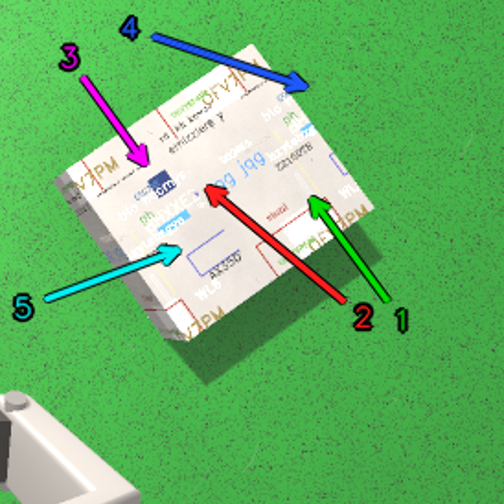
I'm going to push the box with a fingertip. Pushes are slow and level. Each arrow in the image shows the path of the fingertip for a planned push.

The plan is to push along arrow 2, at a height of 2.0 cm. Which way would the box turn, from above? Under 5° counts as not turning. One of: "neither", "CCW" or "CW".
neither
